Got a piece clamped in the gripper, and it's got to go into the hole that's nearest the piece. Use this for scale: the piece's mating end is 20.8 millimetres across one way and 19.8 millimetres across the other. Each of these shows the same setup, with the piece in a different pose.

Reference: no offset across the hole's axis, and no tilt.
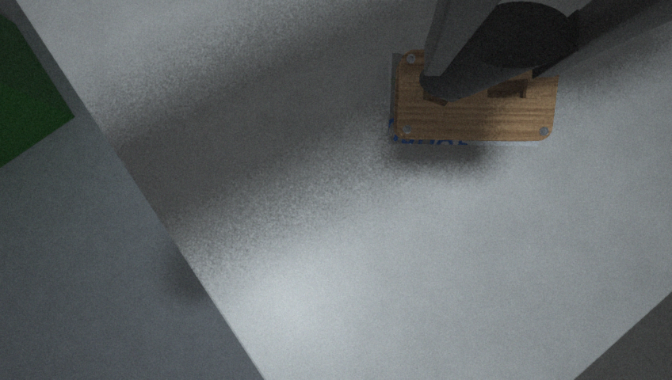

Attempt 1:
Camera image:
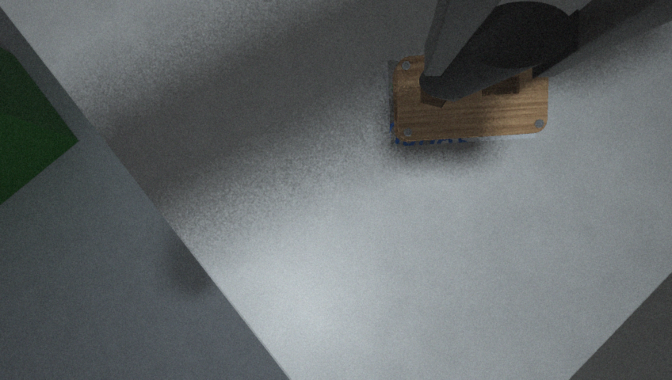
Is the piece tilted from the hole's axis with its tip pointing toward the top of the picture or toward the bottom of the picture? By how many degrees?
0°
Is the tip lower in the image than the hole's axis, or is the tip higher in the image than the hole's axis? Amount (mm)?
higher, 0.1 mm
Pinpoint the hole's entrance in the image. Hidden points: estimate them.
(435, 90)
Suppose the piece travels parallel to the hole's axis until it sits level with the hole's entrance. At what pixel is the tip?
(435, 90)
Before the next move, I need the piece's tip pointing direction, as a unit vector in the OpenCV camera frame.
[0.04, -0.14, 0.99]
